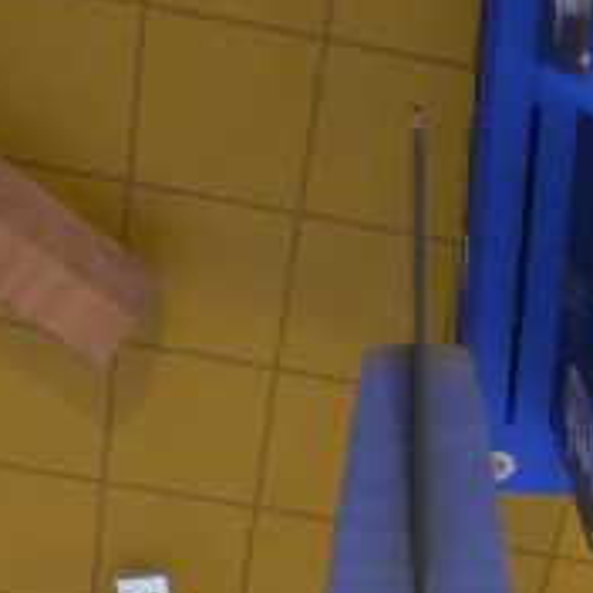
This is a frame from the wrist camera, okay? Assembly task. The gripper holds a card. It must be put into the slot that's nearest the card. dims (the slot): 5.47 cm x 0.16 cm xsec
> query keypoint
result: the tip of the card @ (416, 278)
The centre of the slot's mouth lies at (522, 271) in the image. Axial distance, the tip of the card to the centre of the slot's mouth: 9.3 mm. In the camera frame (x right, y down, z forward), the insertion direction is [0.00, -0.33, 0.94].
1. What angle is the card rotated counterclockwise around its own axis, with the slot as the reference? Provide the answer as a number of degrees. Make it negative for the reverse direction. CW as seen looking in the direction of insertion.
3
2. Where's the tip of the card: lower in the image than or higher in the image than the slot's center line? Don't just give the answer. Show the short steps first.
Tip at (416, 278), slot at (522, 271)
Gap along the axis ≈ 9.3 mm
Pushed straight in, it lands at (416, 266)
Its miss has a component of 5.2 px toward the top of the picture
Scale that way ≈ 5.89 px/mm
Offset = 5.2 / 5.89 = 0.9 mm
Answer: higher
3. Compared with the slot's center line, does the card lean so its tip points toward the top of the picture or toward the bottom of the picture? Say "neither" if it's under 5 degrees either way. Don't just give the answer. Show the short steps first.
Tip at (416, 278)
50 mm back along its center line: (417, 356)
If it were straight, that would be at (416, 365)
The difference has a component of 9.6 px toward the top of the picture
At about 8.01 px/mm, that's 9.6 / 8.01 = 1.2 mm
Its back end leans asin(1.2 / 50) = 1° that way, so its tip points toward the bottom of the picture
Answer: neither
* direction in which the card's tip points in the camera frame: [0.00, -0.30, 0.95]
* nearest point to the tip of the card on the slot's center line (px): (527, 283)
